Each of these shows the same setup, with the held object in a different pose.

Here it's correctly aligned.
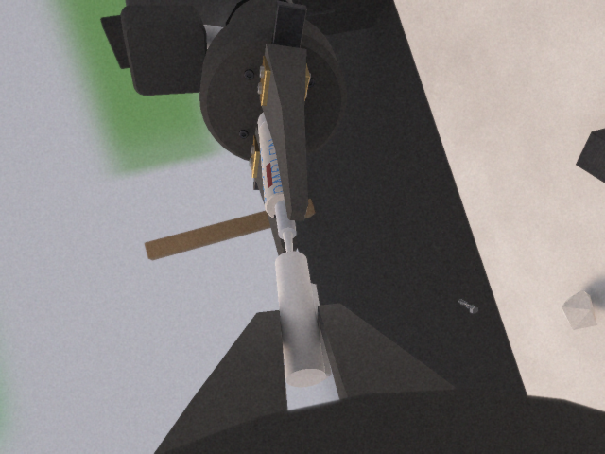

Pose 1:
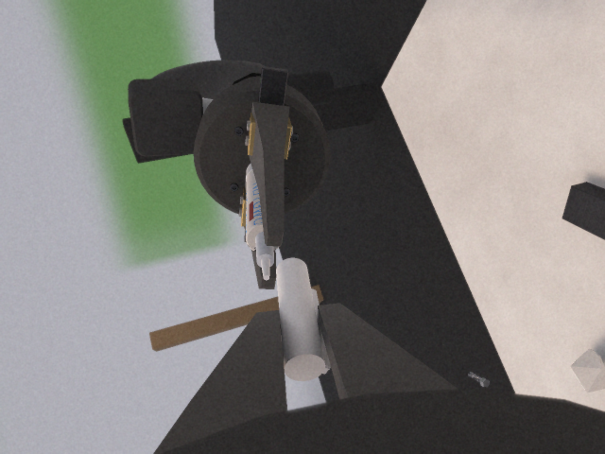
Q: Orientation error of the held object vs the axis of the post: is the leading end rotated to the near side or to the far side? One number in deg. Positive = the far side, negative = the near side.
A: 0

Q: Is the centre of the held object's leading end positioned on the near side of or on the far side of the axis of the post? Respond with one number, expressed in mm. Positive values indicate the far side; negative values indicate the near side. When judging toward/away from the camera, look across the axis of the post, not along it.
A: -2.8

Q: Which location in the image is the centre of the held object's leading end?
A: [291, 269]

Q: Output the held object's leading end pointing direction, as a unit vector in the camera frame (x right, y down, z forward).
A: [-0.11, -0.54, 0.83]

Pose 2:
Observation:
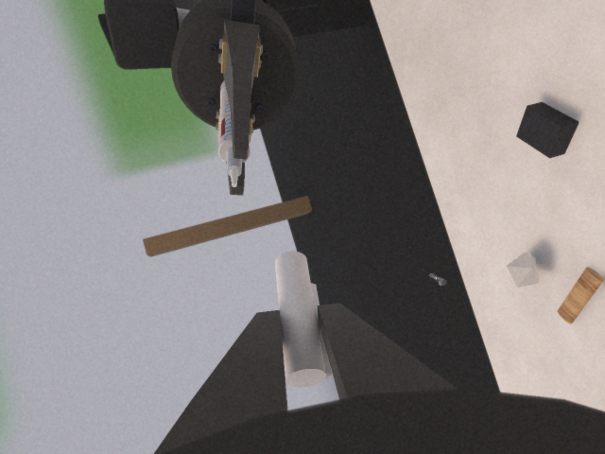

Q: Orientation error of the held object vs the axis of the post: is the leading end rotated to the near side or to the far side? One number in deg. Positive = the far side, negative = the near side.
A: 0

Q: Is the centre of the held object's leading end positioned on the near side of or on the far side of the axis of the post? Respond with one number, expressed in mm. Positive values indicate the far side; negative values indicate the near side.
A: -5.1

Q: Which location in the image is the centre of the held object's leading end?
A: [290, 261]

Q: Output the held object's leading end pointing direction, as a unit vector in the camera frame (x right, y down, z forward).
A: [-0.12, -0.71, 0.70]

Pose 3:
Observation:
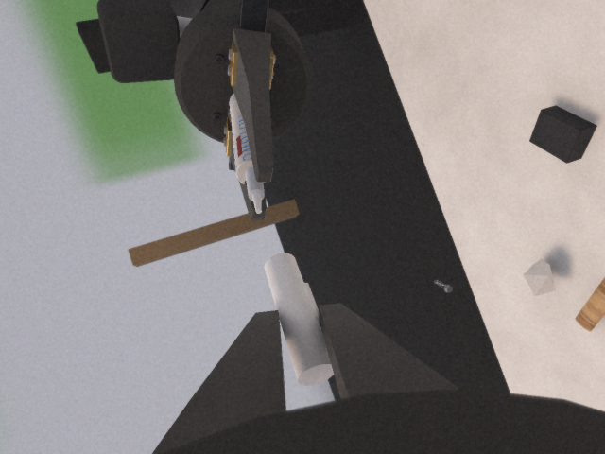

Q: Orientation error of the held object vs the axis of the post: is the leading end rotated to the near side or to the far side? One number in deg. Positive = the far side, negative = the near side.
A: 0

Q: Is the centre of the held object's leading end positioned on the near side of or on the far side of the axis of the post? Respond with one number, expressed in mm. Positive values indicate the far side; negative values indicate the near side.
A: -0.1

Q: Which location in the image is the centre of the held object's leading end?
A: [279, 263]

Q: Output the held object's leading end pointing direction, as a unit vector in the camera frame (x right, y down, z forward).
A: [-0.28, -0.67, 0.69]

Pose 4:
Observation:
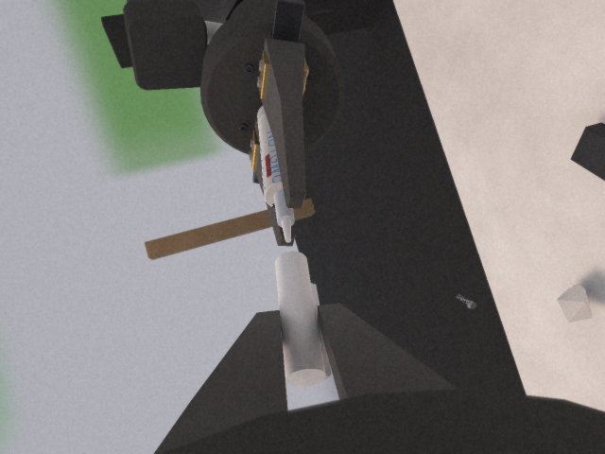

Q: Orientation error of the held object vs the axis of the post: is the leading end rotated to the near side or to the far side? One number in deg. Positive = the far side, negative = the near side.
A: 0

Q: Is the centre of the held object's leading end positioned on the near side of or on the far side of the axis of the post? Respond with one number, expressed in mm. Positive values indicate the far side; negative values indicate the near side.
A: 0.0

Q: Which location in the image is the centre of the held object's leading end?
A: [291, 261]

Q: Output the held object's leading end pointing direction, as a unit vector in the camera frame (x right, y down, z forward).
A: [-0.12, -0.71, 0.70]

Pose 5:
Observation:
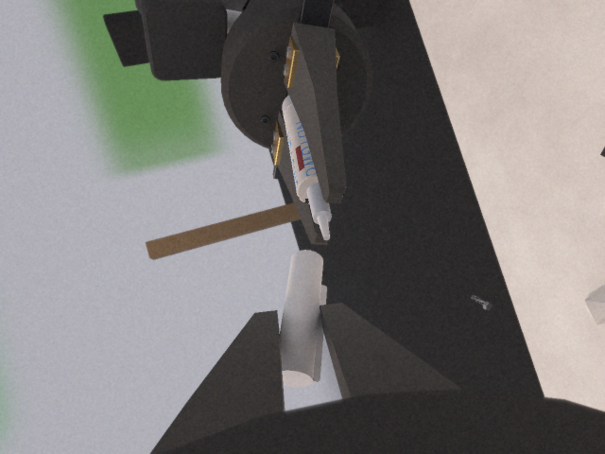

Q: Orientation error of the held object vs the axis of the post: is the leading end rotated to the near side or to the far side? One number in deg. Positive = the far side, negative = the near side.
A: 0

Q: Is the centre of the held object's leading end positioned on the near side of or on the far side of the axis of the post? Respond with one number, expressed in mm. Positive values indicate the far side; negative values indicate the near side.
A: 7.6

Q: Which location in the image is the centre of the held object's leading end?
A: [307, 259]

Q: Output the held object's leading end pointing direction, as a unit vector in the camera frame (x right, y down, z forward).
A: [0.10, -0.73, 0.67]

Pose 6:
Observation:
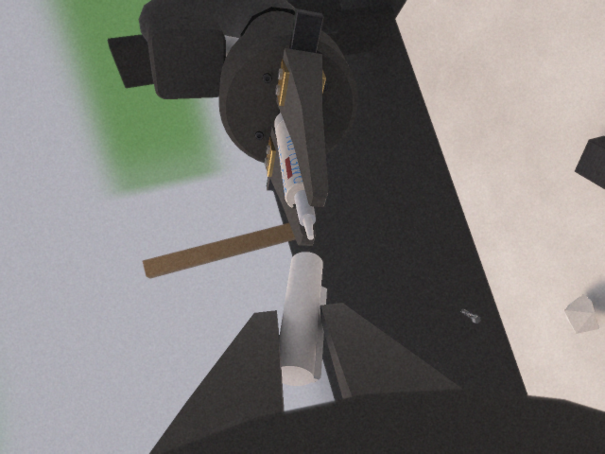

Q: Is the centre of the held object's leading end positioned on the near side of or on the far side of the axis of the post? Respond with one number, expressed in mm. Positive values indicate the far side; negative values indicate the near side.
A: -0.9

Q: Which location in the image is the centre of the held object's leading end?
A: [307, 262]

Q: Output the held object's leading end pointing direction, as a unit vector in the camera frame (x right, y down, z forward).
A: [0.09, -0.68, 0.73]
